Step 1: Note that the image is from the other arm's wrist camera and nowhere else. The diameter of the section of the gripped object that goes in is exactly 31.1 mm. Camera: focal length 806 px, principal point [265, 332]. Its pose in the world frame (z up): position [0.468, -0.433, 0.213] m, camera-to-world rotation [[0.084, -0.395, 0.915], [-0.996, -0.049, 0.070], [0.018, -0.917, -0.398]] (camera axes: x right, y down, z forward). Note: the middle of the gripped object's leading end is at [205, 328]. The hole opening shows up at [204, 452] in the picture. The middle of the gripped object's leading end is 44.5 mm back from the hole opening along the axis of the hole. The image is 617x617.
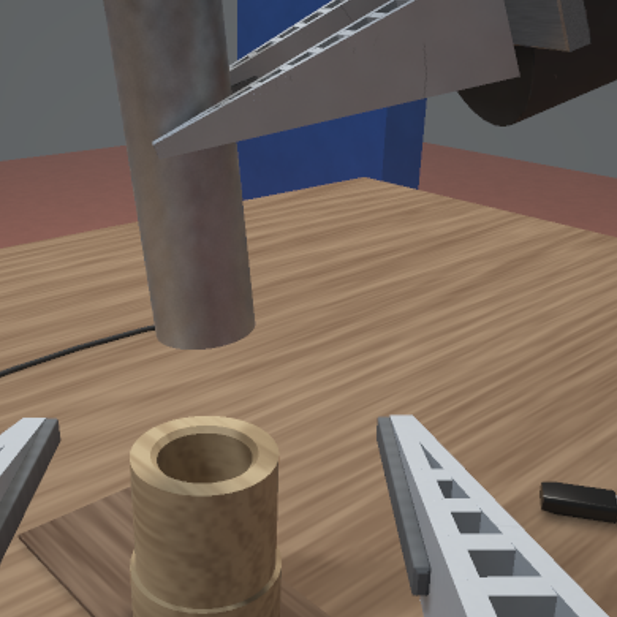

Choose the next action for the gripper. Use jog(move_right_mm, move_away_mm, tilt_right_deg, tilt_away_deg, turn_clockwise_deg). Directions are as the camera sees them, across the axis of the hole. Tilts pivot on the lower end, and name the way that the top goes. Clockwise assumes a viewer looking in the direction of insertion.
jog(-0.9, -1.1, 6, 0, 0)
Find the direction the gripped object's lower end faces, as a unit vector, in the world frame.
[0.02, -0.10, -0.99]
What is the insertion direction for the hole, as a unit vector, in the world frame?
[0.00, 0.00, -1.00]
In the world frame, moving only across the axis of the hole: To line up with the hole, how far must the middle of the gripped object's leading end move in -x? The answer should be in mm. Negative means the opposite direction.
1
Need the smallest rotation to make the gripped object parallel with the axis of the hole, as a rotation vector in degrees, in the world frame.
[6, 1, 0]
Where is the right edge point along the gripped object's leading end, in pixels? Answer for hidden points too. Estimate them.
[255, 322]
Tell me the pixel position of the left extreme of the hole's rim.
[156, 453]
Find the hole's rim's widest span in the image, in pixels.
96 px
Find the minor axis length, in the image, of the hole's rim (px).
51 px
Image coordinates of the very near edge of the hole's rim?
[205, 479]
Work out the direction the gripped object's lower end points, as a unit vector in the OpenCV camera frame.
[0.09, 0.91, 0.41]
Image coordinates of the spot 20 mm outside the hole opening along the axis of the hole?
[203, 399]
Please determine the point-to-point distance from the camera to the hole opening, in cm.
27.2 cm
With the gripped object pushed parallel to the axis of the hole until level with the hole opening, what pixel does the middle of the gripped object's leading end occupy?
[207, 450]
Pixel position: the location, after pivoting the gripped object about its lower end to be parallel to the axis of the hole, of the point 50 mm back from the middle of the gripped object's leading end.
[203, 168]
